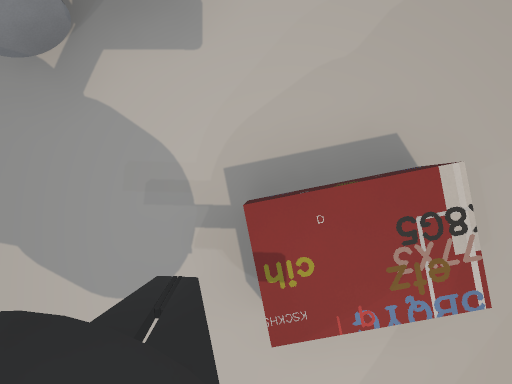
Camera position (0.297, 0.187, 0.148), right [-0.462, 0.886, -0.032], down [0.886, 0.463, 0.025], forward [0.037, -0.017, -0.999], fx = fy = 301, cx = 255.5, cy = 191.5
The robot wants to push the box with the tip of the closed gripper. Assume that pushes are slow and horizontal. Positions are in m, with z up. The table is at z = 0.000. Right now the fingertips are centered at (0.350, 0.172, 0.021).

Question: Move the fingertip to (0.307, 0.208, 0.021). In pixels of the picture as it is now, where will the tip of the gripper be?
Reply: (297, 230)

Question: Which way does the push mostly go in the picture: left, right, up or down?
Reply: right

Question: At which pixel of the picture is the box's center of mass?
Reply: (353, 246)

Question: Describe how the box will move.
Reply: It slides, and turns clockwise by about 10° (seen from above).
